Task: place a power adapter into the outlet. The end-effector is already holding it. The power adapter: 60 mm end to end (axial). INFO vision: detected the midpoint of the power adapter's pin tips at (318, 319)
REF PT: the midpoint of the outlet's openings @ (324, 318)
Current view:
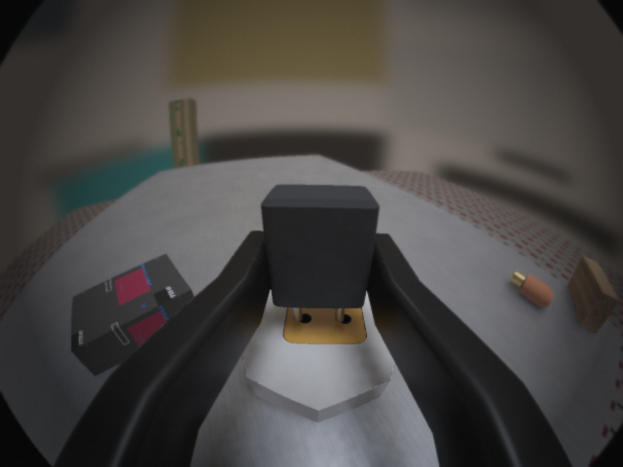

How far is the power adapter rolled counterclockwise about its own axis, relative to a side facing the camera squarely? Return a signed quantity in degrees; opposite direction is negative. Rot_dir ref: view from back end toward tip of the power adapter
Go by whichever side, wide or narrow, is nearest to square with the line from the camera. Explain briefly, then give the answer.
Across its tip, its midline runs from (293, 318) to (343, 319)
Square to the camera, that would run from (293, 318) to (343, 319)
So it's rolled about 0°
Answer: 0
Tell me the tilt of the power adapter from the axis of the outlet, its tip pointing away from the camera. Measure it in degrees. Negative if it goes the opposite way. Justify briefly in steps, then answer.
If it were straight, the power adapter would be seen about 41° from end-on
It's seen about 41° from end-on
Its back end leans 41 - 41 = 0°
Answer: 0
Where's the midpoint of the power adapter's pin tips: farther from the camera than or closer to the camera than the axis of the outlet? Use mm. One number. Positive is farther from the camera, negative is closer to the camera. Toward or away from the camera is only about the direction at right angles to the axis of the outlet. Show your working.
Tip at (318, 319), outlet at (324, 318)
Gap along the axis ≈ 2.4 mm
Pushed straight in, it lands at (318, 322)
Its miss has a component of 4.1 px closer to the camera
Scale that way ≈ 1.57 px/mm
Offset = 4.1 / 1.57 = 2.6 mm
Answer: -2.6
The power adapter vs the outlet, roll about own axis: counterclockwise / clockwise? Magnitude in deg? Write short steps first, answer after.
Across its tip, its midline runs from (293, 318) to (343, 319)
Matched to the outlet, that would run from (293, 318) to (343, 319)
So it's rolled about 0°
Answer: 0°
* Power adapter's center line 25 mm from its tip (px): (318, 277)
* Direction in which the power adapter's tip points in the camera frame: [-0.02, 0.90, 0.44]
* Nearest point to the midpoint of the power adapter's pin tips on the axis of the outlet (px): (325, 315)
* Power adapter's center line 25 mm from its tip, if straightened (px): (319, 277)
